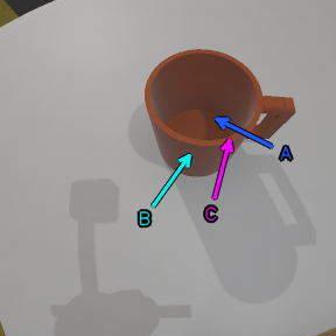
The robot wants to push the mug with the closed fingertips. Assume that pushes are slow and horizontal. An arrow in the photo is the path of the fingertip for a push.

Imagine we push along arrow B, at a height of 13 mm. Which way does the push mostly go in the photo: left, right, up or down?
up

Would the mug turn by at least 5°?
No.
